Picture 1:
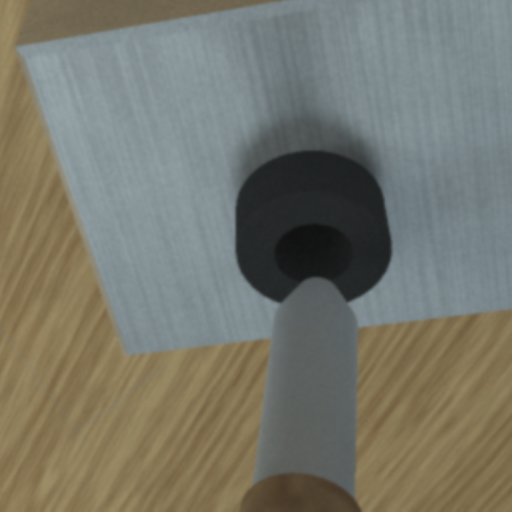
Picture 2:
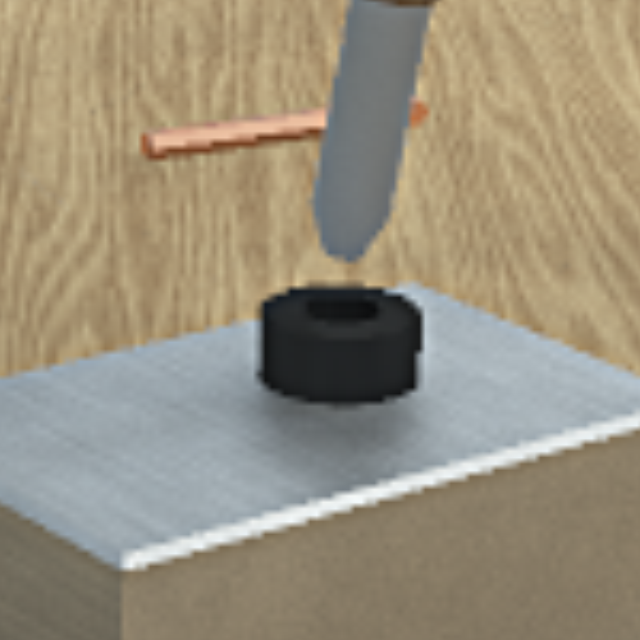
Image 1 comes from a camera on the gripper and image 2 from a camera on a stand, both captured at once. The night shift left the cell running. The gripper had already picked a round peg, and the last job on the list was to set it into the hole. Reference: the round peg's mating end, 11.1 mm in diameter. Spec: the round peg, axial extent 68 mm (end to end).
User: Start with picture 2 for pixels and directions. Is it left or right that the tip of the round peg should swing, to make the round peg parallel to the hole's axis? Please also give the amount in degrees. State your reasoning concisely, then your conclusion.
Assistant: Tip at (342, 253)
30 mm back along its center line: (382, 47)
If it were straight, that would be at (348, 41)
The difference has a component of 33.2 px right
At about 7.42 px/mm, that's 33.2 / 7.42 = 4.5 mm
Its back end leans asin(4.5 / 30) = 9° that way, so its tip points left
=> 9° right
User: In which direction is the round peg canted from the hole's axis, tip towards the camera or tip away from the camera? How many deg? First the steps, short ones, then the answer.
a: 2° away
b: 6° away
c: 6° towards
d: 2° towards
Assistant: If it were straight, the round peg would be seen about 72° from end-on
It's seen about 70° from end-on
Its back end leans 72 - 70 = 2° towards the camera, so its tip points away from the camera
=> a
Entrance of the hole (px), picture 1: (313, 254)
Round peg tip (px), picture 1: (317, 294)
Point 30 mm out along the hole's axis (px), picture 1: (328, 422)
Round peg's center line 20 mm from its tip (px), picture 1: (310, 396)
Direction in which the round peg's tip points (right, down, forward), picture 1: [0.17, -0.42, 0.89]
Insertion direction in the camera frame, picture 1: [0.06, -0.52, 0.85]
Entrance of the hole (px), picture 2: (340, 309)
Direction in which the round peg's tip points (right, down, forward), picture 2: [-0.19, 0.93, 0.33]
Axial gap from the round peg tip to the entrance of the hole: 8.2 mm
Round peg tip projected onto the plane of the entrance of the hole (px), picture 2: (340, 309)
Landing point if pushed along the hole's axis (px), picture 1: (314, 253)
